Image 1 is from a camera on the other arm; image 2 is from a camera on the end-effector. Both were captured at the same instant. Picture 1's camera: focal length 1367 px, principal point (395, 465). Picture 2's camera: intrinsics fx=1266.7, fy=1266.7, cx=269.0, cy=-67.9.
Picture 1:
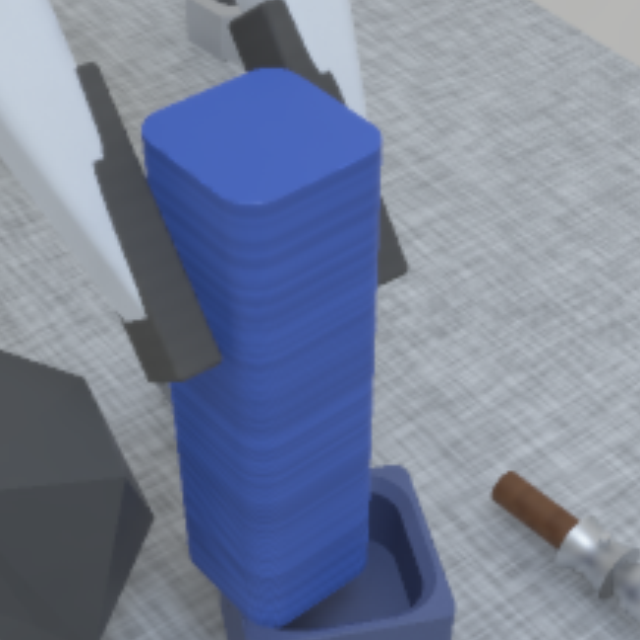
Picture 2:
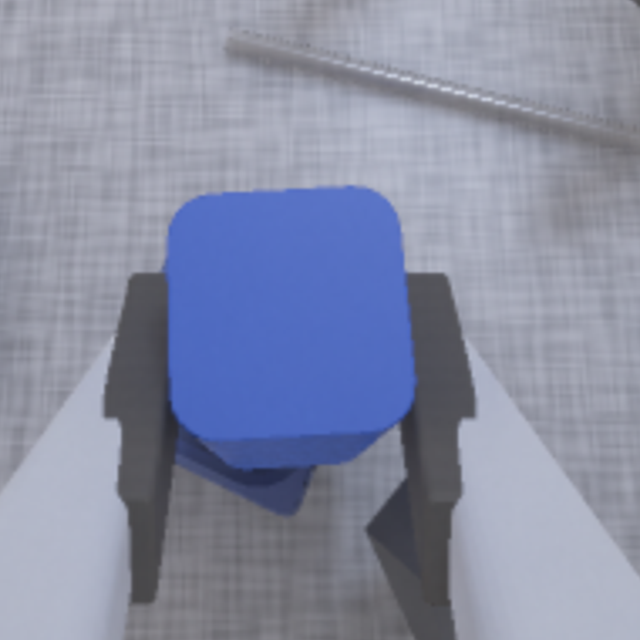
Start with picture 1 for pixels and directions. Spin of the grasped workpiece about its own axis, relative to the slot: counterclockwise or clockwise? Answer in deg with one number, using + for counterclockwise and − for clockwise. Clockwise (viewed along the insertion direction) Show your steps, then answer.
Across its leading end, its midline runs from (221, 592) to (332, 520)
Matched to the slot, that would run from (207, 568) to (347, 543)
So it's rolled about 27° counterclockwise
So: +27
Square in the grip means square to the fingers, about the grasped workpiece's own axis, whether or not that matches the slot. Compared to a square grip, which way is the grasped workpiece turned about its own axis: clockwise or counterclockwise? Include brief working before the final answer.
Across its leading end, its midline runs from (221, 592) to (332, 520)
Square in the fingers, that would run from (218, 590) to (335, 523)
So it's rolled about 3° counterclockwise
So: Counterclockwise
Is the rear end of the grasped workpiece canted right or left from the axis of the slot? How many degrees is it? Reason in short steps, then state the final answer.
Leading end at (278, 555)
50 mm back along its center line: (269, 316)
If it were straight, that would be at (278, 315)
The difference has a component of 9.1 px left
At about 7.5 px/mm, that's 9.1 / 7.5 = 1.2 mm
Its rear end leans asin(1.2 / 50) = 1° that way, so its leading end points right
So: Left, 1°
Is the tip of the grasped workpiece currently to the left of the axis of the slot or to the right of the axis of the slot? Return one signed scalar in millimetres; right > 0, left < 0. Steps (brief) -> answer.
Leading end at (278, 555), slot at (332, 549)
Gap along the axis ≈ 0.8 mm
Pushed straight in, it lands at (278, 559)
Its miss has a component of 53.6 px left
Scale that way ≈ 6.2 px/mm
Offset = 53.6 / 6.2 = 8.6 mm
So: -8.6
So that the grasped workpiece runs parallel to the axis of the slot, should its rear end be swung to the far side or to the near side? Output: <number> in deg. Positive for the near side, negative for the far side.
0
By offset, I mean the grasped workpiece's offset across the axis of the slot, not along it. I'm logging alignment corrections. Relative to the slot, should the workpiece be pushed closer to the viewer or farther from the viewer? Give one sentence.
It should be pushed farther from the viewer.
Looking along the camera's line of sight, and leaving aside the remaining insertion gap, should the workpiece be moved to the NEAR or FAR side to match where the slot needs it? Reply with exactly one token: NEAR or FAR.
FAR
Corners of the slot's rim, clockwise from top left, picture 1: (235, 501), (391, 478), (433, 600), (266, 628)
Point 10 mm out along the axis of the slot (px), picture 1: (333, 508)
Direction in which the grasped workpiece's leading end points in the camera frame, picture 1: [-0.04, 0.68, 0.73]
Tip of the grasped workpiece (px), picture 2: (288, 385)
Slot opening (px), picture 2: (235, 361)
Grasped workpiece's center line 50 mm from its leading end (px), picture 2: (288, 345)
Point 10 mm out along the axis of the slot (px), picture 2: (230, 353)
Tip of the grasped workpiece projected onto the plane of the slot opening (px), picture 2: (288, 385)
